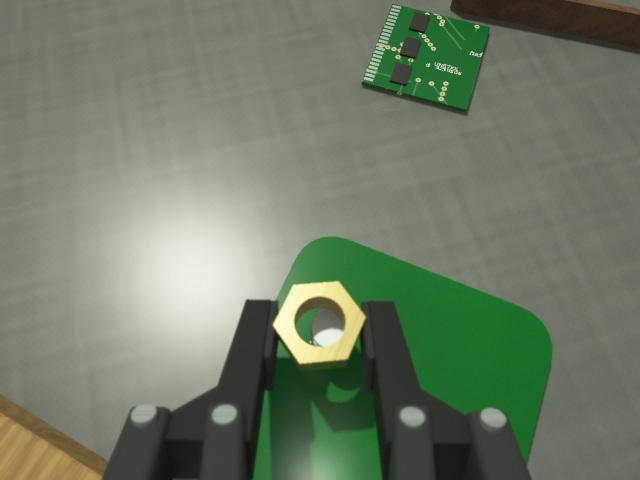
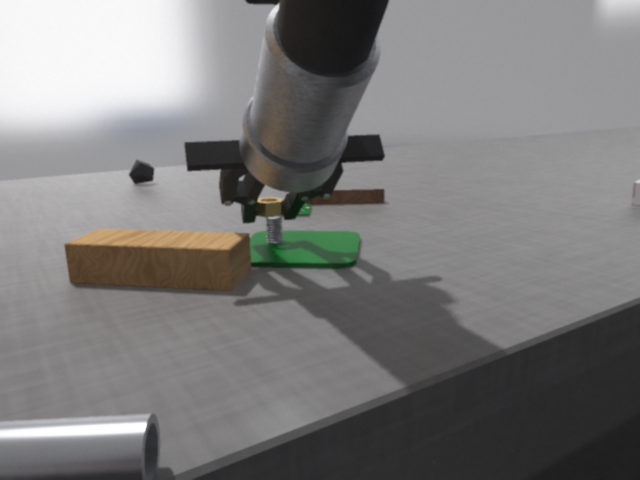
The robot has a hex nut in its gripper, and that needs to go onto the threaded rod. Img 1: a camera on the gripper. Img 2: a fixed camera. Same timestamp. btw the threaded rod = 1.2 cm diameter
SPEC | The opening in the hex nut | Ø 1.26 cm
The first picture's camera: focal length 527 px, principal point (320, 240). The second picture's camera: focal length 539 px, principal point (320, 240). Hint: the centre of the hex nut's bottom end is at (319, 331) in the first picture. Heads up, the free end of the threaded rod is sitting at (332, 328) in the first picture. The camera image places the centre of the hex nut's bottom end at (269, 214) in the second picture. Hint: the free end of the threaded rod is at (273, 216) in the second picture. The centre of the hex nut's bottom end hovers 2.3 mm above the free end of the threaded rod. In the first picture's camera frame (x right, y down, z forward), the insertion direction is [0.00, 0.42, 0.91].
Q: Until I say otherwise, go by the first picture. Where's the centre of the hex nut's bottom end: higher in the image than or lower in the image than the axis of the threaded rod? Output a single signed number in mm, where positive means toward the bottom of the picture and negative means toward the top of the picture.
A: 1.6
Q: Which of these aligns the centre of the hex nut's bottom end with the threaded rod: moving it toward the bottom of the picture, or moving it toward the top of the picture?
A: Up
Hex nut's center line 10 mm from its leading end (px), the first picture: (319, 321)
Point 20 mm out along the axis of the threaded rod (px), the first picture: (334, 304)
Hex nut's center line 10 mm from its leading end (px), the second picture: (268, 200)
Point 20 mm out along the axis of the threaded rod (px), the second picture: (272, 188)
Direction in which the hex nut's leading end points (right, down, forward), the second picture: [0.01, 0.96, 0.26]
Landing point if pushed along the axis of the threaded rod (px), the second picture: (269, 217)
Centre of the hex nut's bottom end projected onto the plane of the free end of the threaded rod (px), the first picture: (319, 334)
